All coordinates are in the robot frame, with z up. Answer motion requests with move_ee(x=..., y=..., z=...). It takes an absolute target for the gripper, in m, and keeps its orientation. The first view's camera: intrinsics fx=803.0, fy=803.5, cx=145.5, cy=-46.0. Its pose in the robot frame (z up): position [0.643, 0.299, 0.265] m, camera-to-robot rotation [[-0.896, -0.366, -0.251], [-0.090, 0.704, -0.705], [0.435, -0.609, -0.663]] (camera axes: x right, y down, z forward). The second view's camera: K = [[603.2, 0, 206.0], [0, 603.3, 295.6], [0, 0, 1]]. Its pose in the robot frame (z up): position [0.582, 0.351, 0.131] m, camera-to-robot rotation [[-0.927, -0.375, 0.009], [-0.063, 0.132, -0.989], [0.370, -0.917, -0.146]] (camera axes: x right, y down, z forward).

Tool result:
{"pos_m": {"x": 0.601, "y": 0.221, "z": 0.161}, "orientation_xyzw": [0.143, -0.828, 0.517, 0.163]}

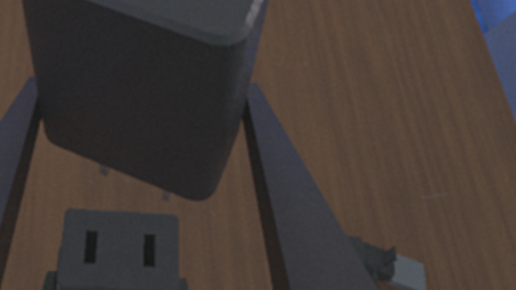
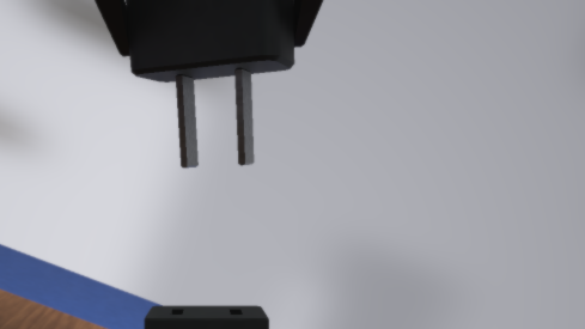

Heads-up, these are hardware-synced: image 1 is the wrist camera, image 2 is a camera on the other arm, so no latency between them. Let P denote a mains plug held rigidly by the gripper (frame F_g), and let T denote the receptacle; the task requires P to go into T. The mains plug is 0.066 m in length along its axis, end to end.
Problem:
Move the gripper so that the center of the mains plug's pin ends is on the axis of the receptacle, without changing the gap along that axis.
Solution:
move_ee(x=0.603, y=0.222, z=0.160)
